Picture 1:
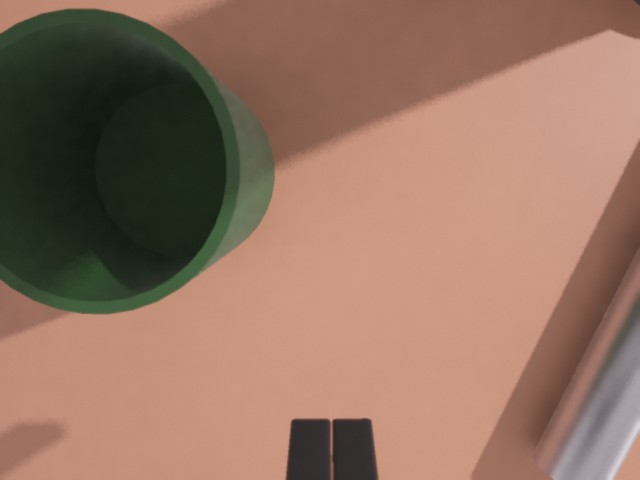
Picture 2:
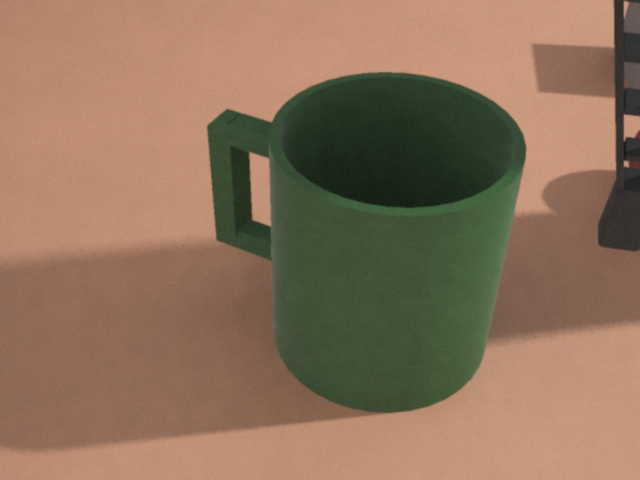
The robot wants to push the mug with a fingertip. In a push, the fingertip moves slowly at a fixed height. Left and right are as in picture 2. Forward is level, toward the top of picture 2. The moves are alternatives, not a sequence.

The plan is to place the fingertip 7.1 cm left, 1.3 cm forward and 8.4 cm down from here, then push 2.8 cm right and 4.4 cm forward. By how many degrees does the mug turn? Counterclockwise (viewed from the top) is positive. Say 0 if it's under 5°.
17

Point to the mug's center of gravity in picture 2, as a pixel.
(370, 249)

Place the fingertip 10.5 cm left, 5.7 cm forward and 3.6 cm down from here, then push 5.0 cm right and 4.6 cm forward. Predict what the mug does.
It slides, and turns clockwise by about 45° (seen from above).

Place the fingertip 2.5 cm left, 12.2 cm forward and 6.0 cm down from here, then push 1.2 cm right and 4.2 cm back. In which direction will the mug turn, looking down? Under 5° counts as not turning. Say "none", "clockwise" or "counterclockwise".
clockwise

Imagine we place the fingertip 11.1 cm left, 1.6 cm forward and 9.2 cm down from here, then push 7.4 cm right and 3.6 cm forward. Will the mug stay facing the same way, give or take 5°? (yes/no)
no
